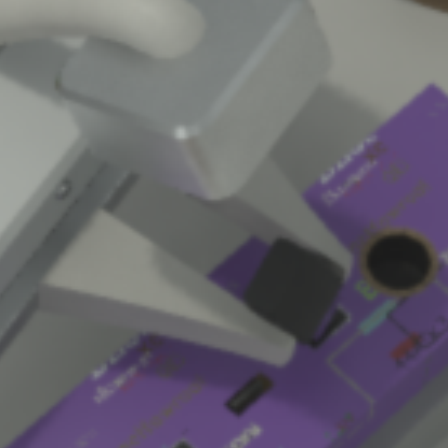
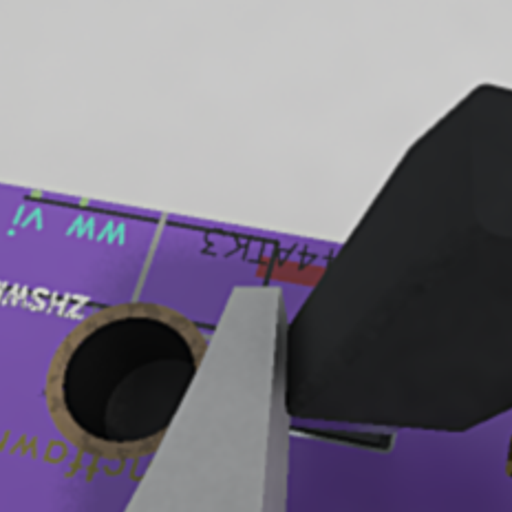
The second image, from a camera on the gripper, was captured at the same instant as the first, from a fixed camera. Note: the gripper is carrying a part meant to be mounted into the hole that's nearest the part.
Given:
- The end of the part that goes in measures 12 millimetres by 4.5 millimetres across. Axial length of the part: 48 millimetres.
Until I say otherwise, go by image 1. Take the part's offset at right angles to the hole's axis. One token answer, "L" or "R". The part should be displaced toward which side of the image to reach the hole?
R
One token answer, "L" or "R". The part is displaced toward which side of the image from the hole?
L
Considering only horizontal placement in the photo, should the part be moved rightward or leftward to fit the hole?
It should be moved rightward.
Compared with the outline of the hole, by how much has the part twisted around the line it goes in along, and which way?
Anticlockwise, 12°.
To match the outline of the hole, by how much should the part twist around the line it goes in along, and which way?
Clockwise, 12°.
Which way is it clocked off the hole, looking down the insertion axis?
Counterclockwise
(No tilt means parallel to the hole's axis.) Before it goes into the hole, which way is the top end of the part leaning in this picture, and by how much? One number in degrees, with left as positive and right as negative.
13°
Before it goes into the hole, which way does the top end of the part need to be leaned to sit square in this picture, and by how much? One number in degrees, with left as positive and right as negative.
-13°
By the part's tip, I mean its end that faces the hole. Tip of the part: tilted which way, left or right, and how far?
13° to the right
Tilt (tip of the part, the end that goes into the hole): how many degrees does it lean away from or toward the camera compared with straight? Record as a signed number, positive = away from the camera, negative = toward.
16°
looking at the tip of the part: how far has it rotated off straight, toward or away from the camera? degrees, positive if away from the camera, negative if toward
+16°
